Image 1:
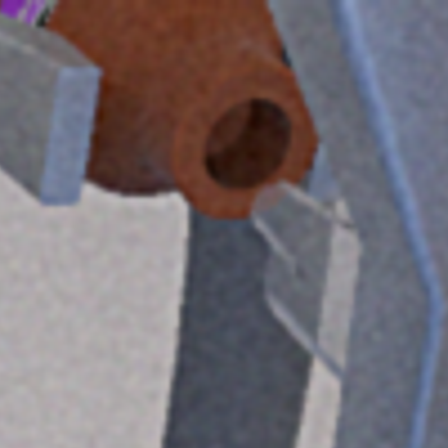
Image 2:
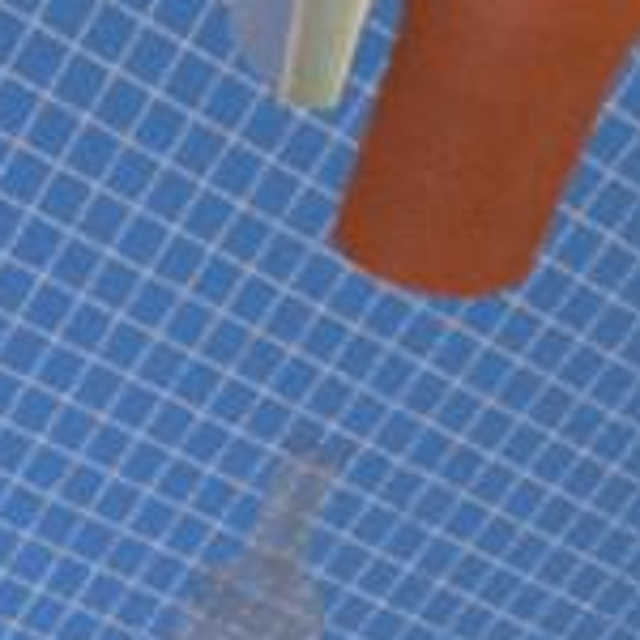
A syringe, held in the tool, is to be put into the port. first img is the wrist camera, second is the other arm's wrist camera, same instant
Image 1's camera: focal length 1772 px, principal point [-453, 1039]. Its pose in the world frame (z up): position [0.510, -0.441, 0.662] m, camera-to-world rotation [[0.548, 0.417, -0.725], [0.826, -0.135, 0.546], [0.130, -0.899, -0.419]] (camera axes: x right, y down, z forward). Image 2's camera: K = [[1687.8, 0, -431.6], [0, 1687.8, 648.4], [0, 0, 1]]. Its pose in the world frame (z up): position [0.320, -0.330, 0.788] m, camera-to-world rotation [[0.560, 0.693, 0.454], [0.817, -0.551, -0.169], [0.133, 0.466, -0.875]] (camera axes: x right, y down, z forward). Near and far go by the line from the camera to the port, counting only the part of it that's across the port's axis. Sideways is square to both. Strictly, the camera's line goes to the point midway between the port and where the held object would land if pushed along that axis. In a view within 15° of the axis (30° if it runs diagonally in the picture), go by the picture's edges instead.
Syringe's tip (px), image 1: [275, 206]
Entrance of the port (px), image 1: [247, 145]
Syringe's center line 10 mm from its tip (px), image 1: [312, 240]
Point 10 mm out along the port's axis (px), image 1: [280, 173]
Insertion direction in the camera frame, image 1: [0.01, -0.64, 0.77]
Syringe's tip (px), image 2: [312, 450]
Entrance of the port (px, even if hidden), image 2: [427, 251]
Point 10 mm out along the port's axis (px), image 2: [382, 369]
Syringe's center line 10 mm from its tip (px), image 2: [277, 548]
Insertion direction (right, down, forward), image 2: [0.00, -0.73, -0.68]
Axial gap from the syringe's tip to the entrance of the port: 0.018 m
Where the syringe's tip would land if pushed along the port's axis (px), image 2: [387, 246]
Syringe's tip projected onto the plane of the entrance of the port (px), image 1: [217, 154]
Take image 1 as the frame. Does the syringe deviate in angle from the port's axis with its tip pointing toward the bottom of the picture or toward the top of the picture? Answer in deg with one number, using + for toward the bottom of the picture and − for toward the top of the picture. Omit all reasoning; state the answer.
0
